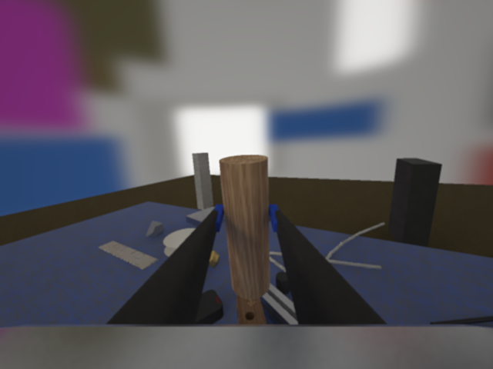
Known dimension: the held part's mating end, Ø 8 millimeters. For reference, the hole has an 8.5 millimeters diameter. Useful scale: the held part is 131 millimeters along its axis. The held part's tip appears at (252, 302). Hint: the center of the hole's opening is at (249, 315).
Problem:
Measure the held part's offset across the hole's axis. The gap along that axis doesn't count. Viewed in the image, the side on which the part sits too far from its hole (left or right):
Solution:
Right

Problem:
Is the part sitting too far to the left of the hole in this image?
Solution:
No

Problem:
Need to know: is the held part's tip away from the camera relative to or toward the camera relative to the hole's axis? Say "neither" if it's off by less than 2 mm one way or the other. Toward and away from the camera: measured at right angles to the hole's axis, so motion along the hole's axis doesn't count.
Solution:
away

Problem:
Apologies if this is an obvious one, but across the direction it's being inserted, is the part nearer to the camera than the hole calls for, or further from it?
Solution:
further

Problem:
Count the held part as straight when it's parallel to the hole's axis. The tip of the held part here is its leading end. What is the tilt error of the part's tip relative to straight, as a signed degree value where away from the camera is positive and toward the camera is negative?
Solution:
+7.0°
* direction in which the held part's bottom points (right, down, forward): [0.06, 0.94, 0.32]
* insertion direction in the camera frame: [0.05, 0.98, 0.21]
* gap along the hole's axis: 11.6 mm
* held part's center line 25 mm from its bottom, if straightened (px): (250, 278)
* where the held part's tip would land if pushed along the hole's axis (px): (252, 312)
